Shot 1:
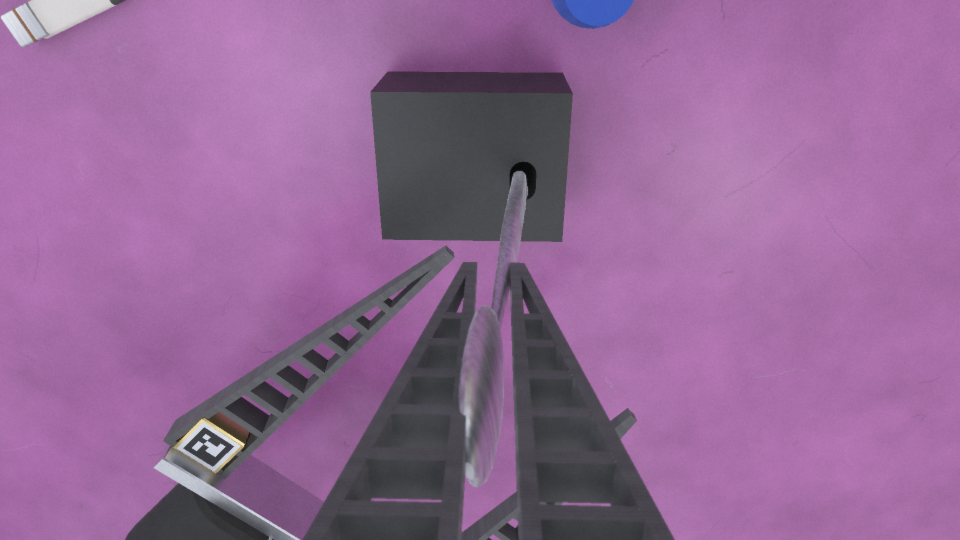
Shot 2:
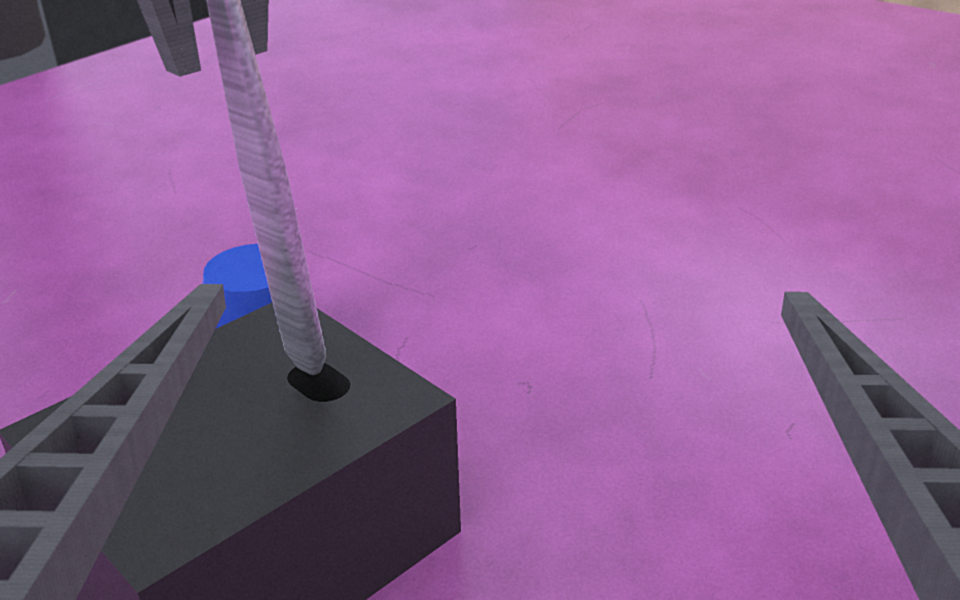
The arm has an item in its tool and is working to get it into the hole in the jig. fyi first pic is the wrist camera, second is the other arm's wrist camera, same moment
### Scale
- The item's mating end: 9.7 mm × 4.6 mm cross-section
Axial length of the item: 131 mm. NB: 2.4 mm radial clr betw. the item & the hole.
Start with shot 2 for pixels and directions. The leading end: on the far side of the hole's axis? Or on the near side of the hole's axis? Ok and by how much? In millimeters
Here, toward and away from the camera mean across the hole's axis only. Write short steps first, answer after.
Shot 2: leading end at x=308, y=367, hole at x=318, y=381
Shot 1: leading end at x=520, y=179, hole at x=522, y=181
Let g be the gap along the axis, d the offset away from shot 2's camera, and s the offset to the right in shot 2
s ≈ -1.5 mm
In shot 2 it looks 3.0 mm out along the axis: 0.8 g + 0.6 d = 3.0
In shot 1 it looks -0.6 mm out along the axis: 0.34 g - 0.73 d + 0.59 s = -0.6
Solving: g = 3.0 mm, d = 1.0 mm
Answer: 1.0 mm to the far side
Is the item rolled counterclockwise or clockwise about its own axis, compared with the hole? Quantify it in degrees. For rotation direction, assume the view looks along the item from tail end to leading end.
9° counterclockwise
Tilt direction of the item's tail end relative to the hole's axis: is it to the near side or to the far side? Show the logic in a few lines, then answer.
Leading end at x=308, y=367
50 mm back along its center line: x=257, y=144
If it were straight, that would be at x=276, y=132
The difference has a component of 8.9 px to the near side
At about 2.37 px/mm, that's 8.9 / 2.37 = 3.8 mm
Its tail end leans asin(3.8 / 50) = 4° that way, so its leading end points to the far side
Answer: Near side
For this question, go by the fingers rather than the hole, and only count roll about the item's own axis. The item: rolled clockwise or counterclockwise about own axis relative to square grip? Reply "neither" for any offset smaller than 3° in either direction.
Counterclockwise
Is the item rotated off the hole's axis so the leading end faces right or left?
Right
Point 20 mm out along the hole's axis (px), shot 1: x=524, y=202
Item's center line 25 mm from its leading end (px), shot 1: x=515, y=209
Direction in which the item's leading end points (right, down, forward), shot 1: [0.12, -0.49, 0.86]
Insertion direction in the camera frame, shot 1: [0.03, -0.47, 0.88]
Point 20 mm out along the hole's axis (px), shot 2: x=307, y=296
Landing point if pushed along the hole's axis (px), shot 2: x=310, y=379
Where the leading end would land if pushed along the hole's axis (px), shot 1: x=520, y=177
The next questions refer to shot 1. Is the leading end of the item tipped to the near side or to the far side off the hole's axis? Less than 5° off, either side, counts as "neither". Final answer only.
neither
